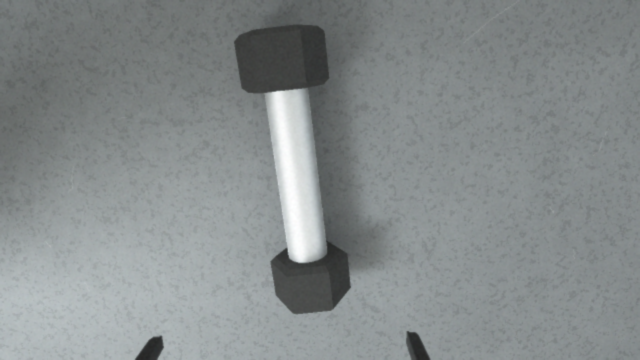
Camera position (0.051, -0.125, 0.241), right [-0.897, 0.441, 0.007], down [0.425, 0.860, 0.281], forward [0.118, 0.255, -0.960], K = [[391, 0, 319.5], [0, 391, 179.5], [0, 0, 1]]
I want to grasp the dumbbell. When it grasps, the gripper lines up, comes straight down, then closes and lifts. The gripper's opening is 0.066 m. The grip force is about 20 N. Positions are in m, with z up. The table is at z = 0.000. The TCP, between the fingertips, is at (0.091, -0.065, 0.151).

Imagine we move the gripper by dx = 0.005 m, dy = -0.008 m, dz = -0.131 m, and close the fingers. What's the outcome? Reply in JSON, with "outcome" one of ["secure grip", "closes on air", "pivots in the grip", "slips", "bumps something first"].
{"outcome": "secure grip"}
